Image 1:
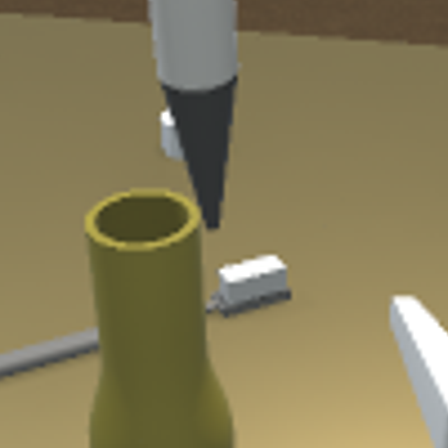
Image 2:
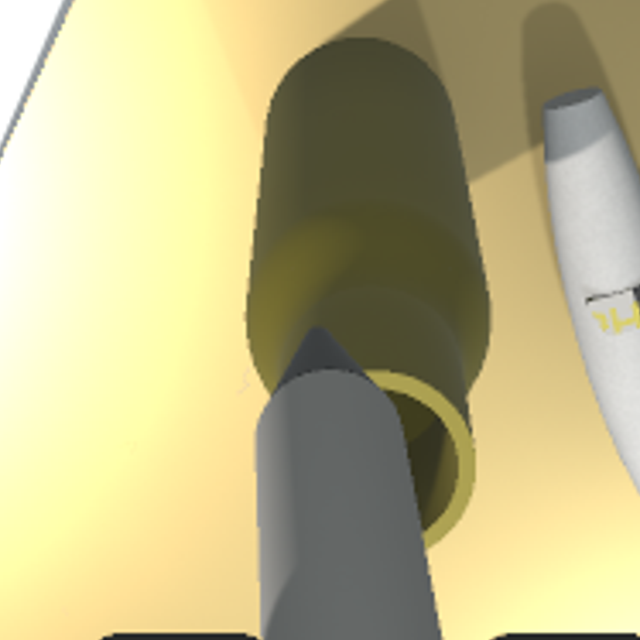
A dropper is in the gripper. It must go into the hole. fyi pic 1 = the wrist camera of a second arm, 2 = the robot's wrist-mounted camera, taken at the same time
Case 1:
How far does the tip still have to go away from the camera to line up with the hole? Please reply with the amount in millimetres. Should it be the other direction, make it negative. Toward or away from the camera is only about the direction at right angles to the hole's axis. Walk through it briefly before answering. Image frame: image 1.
Image 1: tip at (212, 227), hole at (142, 218)
Image 2: tip at (317, 338), hole at (374, 469)
Let g be the gap along the axis, d the offset away from image 1's camera, and s the offset to the right in image 1
s ≈ 11.0 mm
In image 1 it looks -2.4 mm out along the axis: 0.86 g + 0.51 d - 0.02 s = -2.4
In image 2 it looks -11.6 mm out along the axis: 0.35 g + 0.79 d - 0.5 s = -11.6
Solving: g = 2.8 mm, d = -8.9 mm
Final answer: +8.9
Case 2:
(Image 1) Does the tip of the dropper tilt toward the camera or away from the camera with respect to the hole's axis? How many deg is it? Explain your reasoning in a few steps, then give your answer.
Tip at (212, 227)
30 mm back along its center line: (196, 49)
If it were straight, that would be at (202, 47)
The difference has a component of 1.8 px toward the camera
At about 2.75 px/mm, that's 1.8 / 2.75 = 0.7 mm
Its tail end leans asin(0.7 / 30) = 1° that way, so its tip points away from the camera
Final answer: away, 1°
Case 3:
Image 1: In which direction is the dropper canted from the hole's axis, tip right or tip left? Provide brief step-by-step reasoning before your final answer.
Tip at (212, 227)
30 mm back along its center line: (196, 49)
If it were straight, that would be at (202, 47)
The difference has a component of 7.0 px left
At about 7.06 px/mm, that's 7.0 / 7.06 = 1.0 mm
Its tail end leans asin(1.0 / 30) = 2° that way, so its tip points right
Final answer: right
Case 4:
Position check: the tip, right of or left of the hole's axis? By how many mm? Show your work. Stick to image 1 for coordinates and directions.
Tip at (212, 227), hole at (142, 218)
Gap along the axis ≈ 2.7 mm
Pushed straight in, it lands at (213, 241)
Its miss has a component of 69.1 px right
Scale that way ≈ 6.27 px/mm
Offset = 69.1 / 6.27 = 11.0 mm
Final answer: right, 11.0 mm
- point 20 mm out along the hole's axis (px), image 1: (132, 106)
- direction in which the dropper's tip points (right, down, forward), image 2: [-0.05, -0.47, 0.88]
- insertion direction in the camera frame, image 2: [-0.01, -0.47, 0.88]
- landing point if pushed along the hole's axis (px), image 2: (318, 329)
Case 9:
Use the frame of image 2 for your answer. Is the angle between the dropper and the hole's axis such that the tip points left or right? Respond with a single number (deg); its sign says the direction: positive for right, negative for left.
-2
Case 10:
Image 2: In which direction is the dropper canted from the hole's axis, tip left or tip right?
left
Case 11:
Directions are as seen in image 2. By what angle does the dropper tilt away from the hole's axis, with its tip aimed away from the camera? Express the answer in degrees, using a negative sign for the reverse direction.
0
